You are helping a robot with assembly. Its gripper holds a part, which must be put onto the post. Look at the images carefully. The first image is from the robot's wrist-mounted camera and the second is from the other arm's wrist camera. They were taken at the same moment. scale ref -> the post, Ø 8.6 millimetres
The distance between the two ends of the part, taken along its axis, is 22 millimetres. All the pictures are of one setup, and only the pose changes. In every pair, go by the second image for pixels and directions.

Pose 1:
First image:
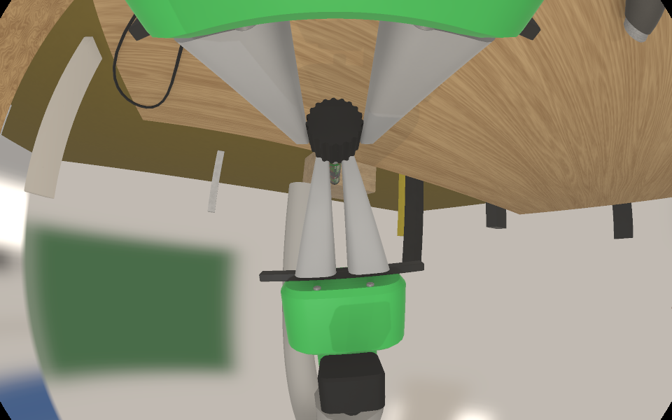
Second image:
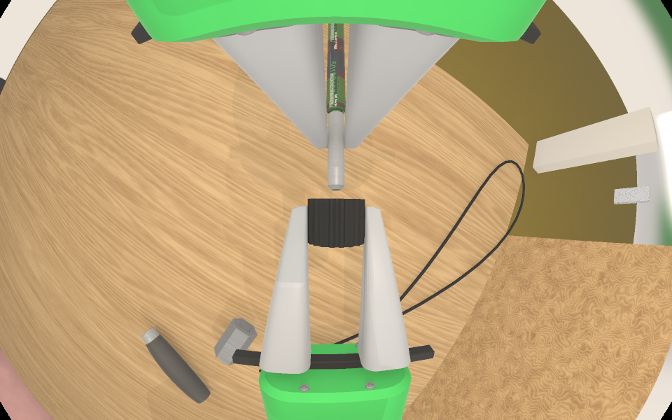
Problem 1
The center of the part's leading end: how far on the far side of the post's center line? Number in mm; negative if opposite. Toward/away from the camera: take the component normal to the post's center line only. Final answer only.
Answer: -2.3
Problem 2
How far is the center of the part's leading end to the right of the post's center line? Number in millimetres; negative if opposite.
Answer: 0.2
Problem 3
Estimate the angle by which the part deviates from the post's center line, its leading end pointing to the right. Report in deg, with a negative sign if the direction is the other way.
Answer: 0
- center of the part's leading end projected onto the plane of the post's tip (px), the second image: (336, 188)
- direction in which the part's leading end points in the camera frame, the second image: [0.01, -1.00, -0.04]

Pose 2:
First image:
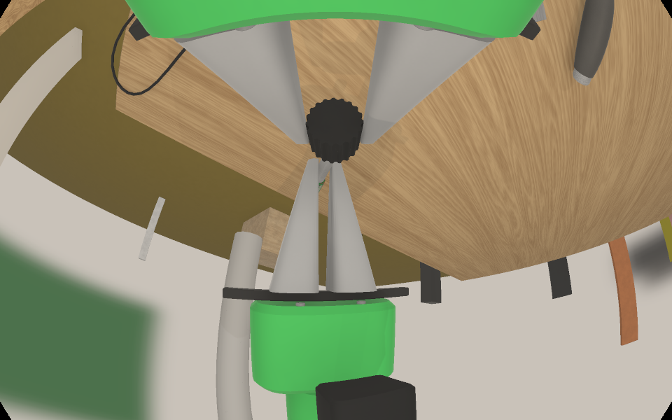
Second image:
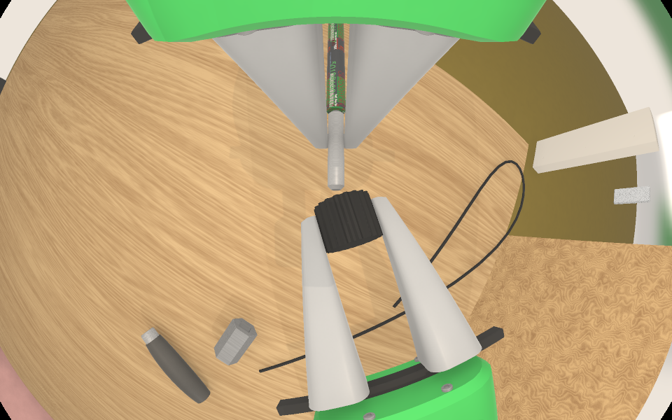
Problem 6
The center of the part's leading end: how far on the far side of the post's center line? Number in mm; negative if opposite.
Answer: -2.2
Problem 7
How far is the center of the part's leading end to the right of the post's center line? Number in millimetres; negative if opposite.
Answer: 2.7
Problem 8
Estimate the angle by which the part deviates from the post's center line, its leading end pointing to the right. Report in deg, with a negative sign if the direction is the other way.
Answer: -17
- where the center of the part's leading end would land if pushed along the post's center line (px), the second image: (341, 188)
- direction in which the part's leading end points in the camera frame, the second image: [-0.29, -0.92, 0.26]
